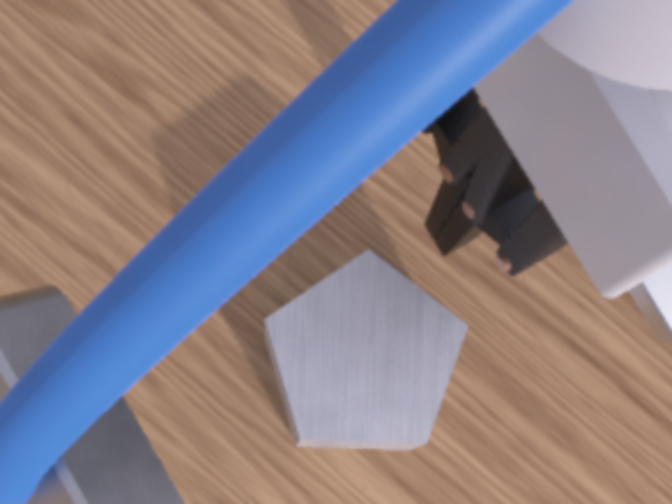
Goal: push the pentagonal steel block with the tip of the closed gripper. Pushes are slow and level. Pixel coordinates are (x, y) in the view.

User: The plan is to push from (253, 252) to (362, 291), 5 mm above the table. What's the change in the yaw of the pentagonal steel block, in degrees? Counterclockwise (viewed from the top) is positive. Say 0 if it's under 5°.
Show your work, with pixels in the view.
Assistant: In the view, it goes mostly right.
The center of mass is at (360, 363). Projected to the push's height, it's at (356, 368).
The push's line passes above the center of mass.
Pushing right, above the center of mass, turns it clockwise.
Answer: -21
